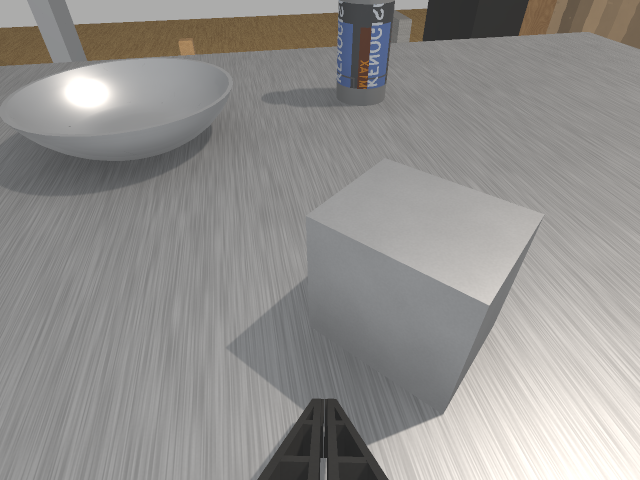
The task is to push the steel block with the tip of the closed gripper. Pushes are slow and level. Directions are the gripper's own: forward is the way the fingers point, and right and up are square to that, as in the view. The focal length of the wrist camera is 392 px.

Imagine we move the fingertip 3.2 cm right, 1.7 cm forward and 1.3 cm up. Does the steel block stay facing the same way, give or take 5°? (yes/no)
no
